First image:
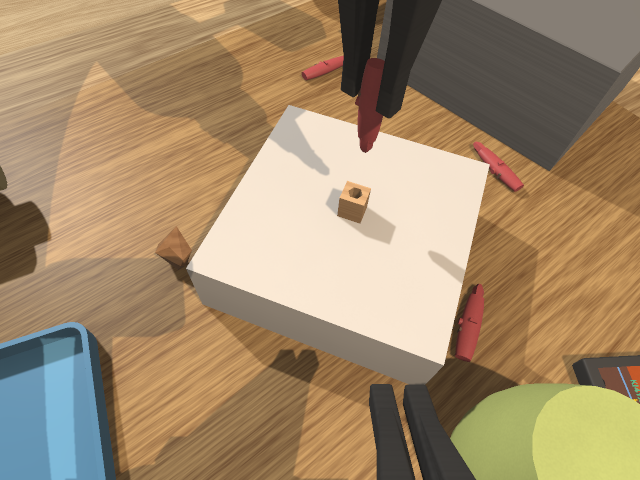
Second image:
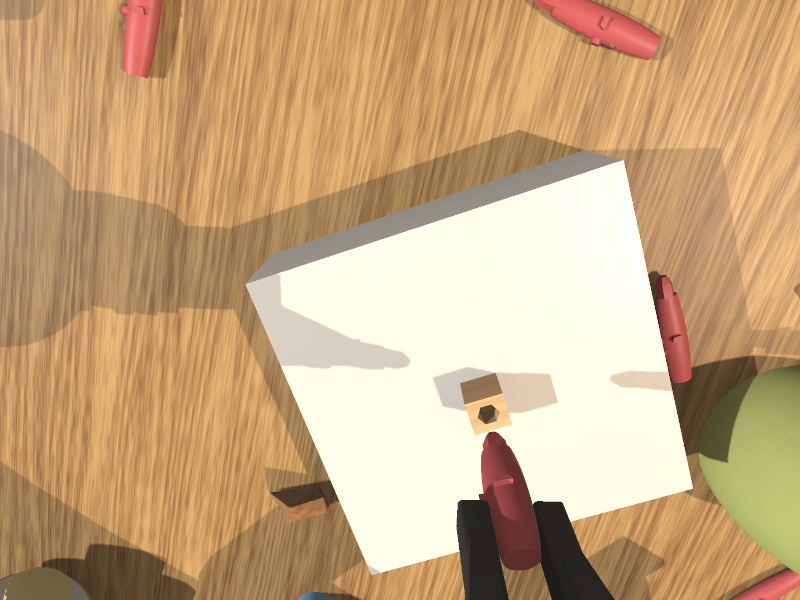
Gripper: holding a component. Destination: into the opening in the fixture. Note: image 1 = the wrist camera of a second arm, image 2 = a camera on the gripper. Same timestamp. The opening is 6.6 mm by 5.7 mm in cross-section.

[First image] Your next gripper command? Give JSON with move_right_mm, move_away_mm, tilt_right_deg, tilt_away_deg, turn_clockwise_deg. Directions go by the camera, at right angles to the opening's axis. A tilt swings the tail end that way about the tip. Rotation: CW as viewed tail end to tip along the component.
{"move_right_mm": -0.8, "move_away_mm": -5.9, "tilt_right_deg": 1, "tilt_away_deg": 2, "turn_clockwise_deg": -6}
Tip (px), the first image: [365, 150]
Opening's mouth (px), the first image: [355, 193]
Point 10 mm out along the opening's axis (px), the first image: [358, 178]
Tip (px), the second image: [492, 435]
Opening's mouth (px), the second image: [488, 414]
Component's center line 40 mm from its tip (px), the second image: [520, 553]
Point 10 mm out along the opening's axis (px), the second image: [493, 432]
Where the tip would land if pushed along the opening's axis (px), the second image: [482, 397]
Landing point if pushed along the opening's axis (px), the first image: [359, 183]
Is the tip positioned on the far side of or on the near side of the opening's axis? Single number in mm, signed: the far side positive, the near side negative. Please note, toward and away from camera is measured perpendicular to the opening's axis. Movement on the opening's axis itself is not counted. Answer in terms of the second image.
-5.9
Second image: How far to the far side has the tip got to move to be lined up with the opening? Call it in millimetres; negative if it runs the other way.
5.9
